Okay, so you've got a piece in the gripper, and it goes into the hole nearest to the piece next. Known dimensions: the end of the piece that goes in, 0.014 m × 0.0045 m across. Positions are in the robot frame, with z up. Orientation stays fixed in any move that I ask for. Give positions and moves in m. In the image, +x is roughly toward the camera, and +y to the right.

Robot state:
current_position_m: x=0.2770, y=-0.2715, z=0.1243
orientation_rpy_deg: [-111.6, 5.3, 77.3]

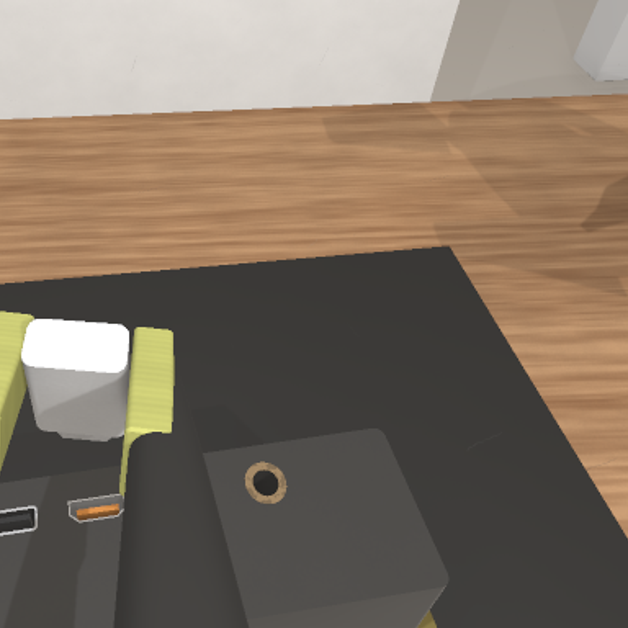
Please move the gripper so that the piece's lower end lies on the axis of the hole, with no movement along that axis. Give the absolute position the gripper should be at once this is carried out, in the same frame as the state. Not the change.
x=0.2770, y=-0.2715, z=0.1243

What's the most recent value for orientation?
[-111.6, 5.3, 77.3]

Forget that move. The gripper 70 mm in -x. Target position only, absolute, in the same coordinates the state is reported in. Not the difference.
x=0.2070, y=-0.2715, z=0.1243
